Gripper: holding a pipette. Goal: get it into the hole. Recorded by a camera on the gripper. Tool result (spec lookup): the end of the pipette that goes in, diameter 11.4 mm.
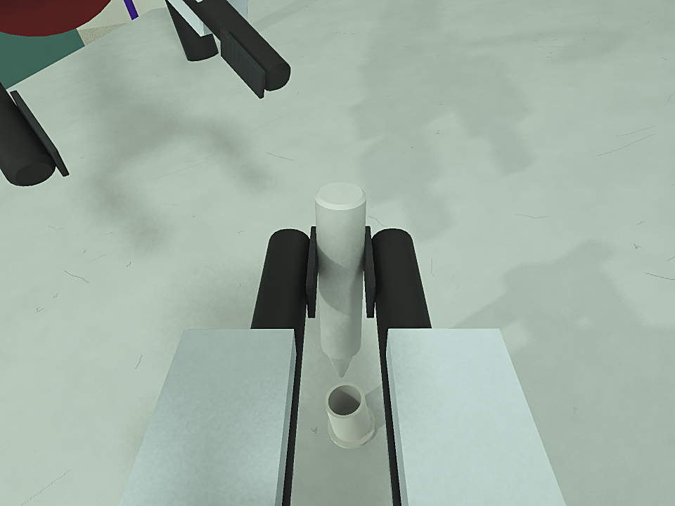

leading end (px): [341, 375]
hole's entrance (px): [344, 399]
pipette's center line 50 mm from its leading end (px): [340, 272]
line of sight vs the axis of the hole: 32°
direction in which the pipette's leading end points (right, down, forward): [0.01, 0.79, 0.61]
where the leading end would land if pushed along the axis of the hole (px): [344, 387]
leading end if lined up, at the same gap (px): [341, 387]
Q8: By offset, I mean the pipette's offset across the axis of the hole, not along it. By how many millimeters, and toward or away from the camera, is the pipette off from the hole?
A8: 5 mm away from the camera.
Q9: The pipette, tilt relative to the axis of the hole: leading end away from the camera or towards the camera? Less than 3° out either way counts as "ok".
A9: ok
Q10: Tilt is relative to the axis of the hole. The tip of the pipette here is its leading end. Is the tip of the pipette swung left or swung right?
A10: It's swung left.
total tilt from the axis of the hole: 9°
